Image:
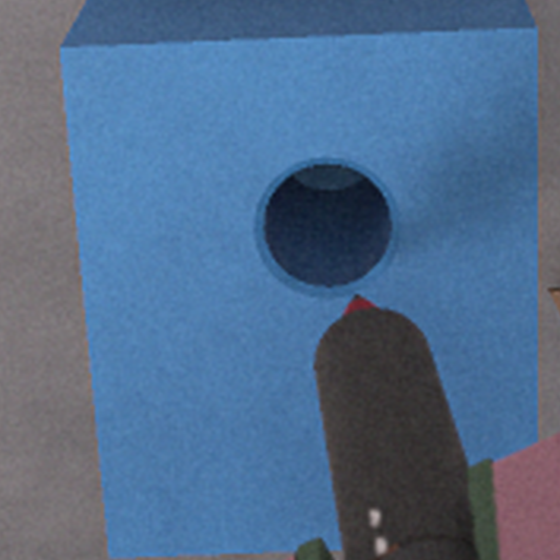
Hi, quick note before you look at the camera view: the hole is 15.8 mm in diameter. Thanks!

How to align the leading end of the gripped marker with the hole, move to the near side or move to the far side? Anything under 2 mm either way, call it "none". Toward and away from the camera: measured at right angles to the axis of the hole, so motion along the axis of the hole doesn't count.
near side
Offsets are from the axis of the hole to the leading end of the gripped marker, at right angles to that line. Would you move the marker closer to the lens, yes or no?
Yes
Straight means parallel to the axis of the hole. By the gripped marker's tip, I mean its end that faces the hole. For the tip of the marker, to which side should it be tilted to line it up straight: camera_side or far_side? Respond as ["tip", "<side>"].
["tip", "camera_side"]
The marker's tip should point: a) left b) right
b
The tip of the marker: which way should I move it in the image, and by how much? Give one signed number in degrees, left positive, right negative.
-3.5°
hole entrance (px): (327, 228)
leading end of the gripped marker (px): (357, 299)
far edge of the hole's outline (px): (328, 290)
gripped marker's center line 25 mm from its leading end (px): (373, 367)
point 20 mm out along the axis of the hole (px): (326, 282)
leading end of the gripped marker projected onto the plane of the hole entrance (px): (356, 271)
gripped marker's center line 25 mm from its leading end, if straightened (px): (359, 377)
